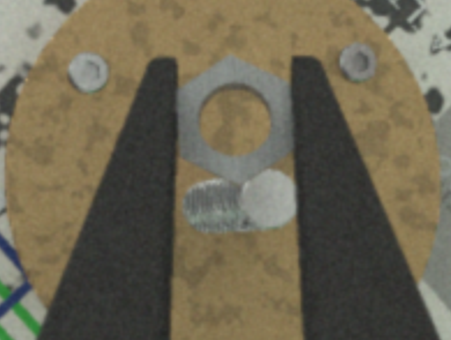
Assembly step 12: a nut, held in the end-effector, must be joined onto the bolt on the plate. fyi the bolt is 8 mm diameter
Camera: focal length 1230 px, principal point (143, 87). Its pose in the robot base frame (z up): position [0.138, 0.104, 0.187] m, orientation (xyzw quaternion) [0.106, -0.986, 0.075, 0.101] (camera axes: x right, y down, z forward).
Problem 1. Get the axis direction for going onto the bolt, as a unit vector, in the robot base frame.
[0.00, 0.00, -1.00]
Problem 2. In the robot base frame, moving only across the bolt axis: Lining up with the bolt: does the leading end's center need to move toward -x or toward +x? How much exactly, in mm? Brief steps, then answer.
Move toward the bottom of the picture ≈ 9.9 mm, along [-0.41, 0.91, 0.00]
Move further from the camera ≈ 6.7 mm, along [-0.91, -0.41, 0.00]
x: 9.9 × -0.41 + 6.7 × -0.91 = -10.2 mm
So: 10.2 mm -x
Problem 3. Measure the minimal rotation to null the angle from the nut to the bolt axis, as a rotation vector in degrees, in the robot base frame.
[4, -16, 0]
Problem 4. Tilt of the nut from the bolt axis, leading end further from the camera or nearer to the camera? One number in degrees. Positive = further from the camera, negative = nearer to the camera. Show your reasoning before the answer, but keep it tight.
Leading end at (234, 124)
10 mm back along its center line: (234, 116)
If it were straight, that would be at (261, 115)
The difference has a component of 24.4 px nearer to the camera
At about 8.65 px/mm, that's 24.4 / 8.65 = 2.8 mm
Its tail end leans asin(2.8 / 10) = 16° that way, so its leading end points further from the camera
So: 16
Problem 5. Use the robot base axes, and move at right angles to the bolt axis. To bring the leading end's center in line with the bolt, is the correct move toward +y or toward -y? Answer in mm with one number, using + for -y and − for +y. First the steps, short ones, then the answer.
Move toward the bottom of the picture ≈ 9.9 mm, along [-0.41, 0.91, 0.00]
Move further from the camera ≈ 6.7 mm, along [-0.91, -0.41, 0.00]
y: 9.9 × 0.91 + 6.7 × -0.41 = 6.3 mm
So: -6.3
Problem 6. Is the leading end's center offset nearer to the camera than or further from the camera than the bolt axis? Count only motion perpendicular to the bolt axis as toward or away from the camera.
nearer
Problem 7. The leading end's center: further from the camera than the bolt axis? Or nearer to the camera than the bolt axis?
nearer
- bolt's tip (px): (270, 199)
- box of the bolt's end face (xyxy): [242, 169, 298, 228]
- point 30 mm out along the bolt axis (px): (360, 187)
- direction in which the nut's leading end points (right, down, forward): [0.07, 0.12, 0.99]
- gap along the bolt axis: 13.4 mm
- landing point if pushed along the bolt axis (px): (204, 134)
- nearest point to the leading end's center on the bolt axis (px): (306, 194)
